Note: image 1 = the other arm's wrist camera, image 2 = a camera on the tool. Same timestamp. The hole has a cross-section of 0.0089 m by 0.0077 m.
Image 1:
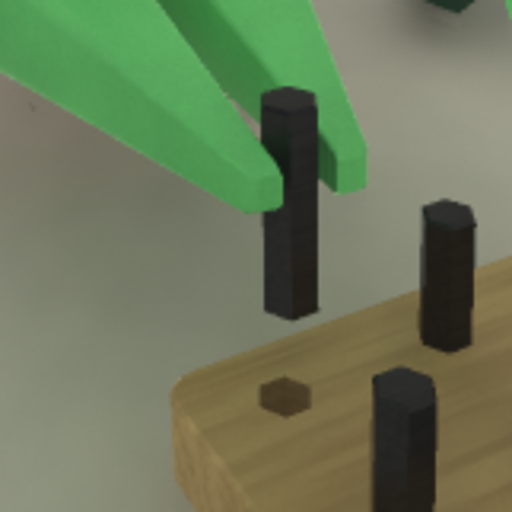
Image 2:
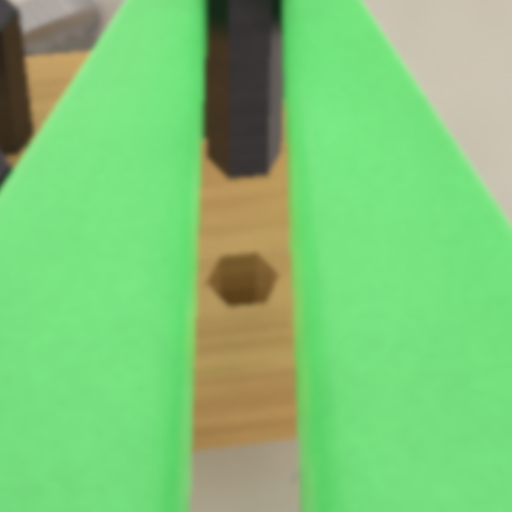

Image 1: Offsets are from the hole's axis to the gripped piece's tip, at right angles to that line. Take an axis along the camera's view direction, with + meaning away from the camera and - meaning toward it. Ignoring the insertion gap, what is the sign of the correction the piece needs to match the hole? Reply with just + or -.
+

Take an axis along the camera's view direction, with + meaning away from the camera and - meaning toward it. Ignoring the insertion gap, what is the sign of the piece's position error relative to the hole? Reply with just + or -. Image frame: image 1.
-

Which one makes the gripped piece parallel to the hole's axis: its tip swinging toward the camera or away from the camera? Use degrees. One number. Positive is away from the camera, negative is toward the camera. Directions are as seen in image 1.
0

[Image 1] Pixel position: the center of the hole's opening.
(285, 396)

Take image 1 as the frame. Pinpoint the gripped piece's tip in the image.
(291, 305)

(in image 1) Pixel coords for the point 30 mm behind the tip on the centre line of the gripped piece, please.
(288, 113)

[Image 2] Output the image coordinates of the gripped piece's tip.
(244, 157)

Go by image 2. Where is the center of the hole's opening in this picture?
(242, 279)

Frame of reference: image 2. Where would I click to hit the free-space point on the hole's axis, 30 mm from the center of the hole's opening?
(243, 89)

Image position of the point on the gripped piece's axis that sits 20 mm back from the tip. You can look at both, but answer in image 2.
(245, 18)

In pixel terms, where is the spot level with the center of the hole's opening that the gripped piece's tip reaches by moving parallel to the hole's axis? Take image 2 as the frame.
(243, 261)

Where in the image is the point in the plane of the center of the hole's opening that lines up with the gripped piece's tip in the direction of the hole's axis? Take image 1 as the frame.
(291, 408)
